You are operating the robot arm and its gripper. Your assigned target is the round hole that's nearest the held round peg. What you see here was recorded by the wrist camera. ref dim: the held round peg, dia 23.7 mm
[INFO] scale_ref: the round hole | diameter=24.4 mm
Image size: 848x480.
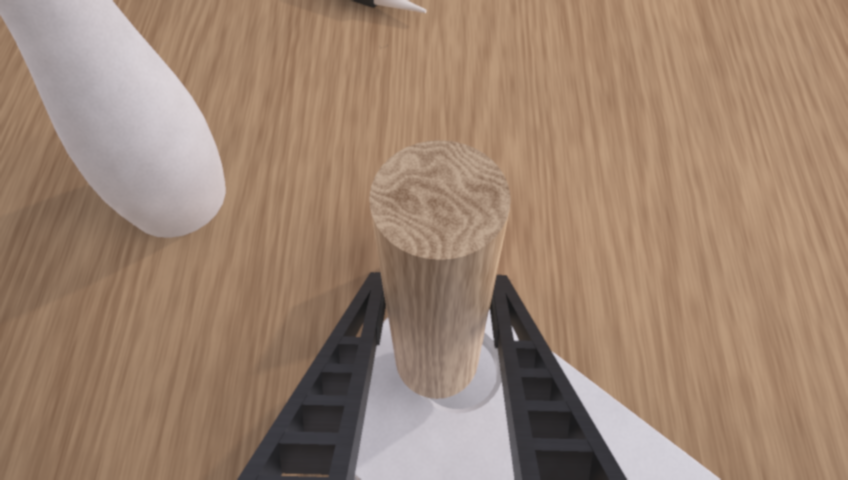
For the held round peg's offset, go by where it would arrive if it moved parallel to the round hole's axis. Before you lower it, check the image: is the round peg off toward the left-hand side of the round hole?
Yes

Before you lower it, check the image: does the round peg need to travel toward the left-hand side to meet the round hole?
No
